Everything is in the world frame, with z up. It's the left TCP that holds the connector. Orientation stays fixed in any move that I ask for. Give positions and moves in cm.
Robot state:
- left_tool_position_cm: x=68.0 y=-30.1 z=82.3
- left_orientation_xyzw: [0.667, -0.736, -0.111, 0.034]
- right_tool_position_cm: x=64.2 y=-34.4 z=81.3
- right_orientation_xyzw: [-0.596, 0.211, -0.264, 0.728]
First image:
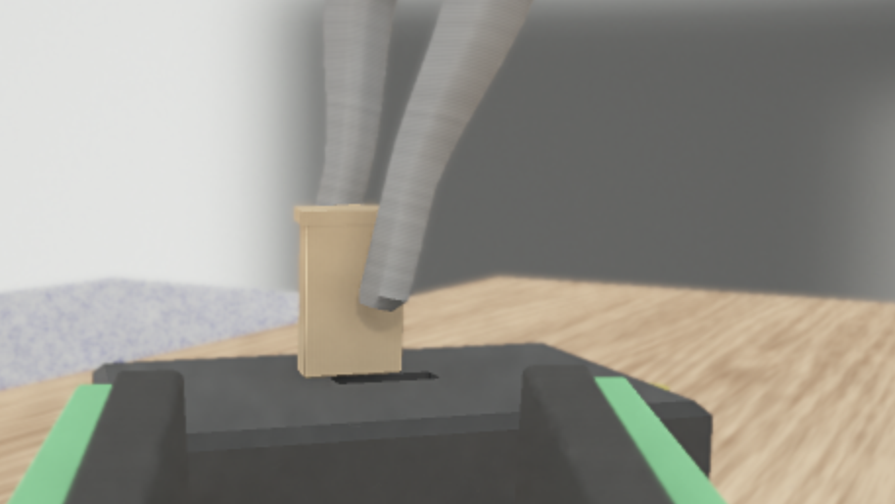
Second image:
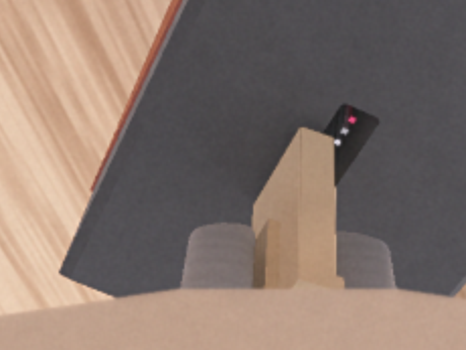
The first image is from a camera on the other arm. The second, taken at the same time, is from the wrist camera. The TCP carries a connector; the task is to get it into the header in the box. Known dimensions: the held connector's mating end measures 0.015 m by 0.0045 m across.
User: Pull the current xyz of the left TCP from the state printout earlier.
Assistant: x=68.0 y=-30.1 z=82.3
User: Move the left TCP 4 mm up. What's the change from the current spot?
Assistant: x=0.0 y=0.0 z=0.4
